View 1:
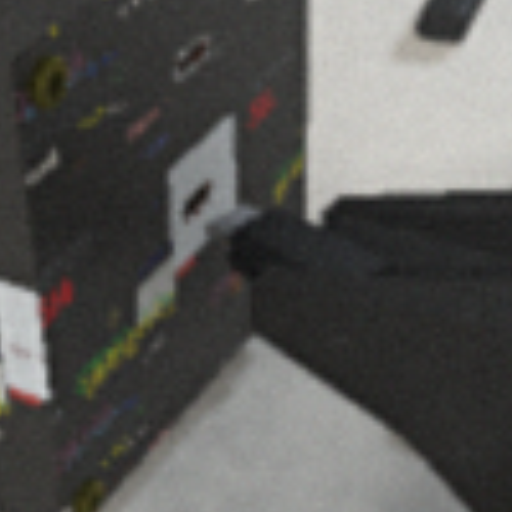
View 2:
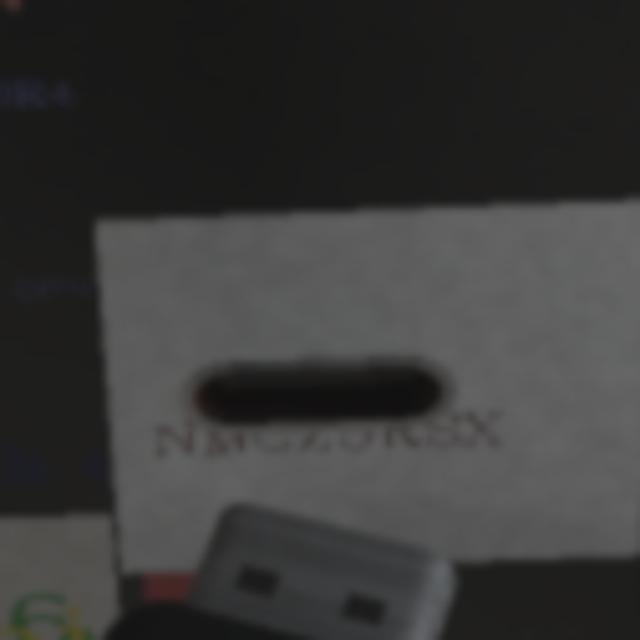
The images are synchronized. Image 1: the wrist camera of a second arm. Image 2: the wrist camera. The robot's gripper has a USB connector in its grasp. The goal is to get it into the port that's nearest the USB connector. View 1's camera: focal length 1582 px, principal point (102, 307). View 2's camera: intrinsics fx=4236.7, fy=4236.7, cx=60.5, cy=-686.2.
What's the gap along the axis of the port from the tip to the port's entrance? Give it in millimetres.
4 mm
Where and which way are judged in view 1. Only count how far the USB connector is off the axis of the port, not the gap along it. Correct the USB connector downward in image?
No
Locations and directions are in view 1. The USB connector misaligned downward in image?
Yes
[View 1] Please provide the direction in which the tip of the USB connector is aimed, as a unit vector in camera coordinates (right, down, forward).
[-0.61, -0.40, 0.68]
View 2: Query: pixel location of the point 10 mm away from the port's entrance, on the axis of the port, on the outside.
(332, 636)
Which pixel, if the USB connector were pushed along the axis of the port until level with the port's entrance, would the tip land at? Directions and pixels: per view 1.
(198, 212)
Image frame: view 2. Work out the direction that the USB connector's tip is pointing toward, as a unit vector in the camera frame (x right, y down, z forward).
[0.33, -0.51, 0.79]
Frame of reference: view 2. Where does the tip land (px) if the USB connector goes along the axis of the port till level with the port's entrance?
(331, 446)
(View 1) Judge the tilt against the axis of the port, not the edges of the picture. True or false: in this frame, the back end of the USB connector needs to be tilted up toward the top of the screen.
True
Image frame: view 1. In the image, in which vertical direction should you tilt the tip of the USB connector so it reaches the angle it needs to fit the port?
Down
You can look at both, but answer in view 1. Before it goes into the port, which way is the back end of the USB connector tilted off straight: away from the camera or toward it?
The back end is tilted 17° toward the camera.
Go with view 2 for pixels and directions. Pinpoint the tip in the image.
(338, 546)
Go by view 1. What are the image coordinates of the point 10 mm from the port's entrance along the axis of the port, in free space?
(257, 216)
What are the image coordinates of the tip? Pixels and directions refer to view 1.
(224, 220)
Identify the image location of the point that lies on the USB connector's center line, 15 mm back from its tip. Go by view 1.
(295, 259)
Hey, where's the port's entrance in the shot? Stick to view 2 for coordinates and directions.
(317, 395)
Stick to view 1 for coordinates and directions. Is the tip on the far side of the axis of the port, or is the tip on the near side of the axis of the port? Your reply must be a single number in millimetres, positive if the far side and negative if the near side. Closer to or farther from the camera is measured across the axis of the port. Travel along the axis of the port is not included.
+2
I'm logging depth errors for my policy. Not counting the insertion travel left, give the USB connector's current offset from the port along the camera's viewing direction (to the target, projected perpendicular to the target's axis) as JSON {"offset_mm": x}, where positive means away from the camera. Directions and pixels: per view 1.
{"offset_mm": 2}
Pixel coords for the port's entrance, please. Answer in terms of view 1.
(197, 199)
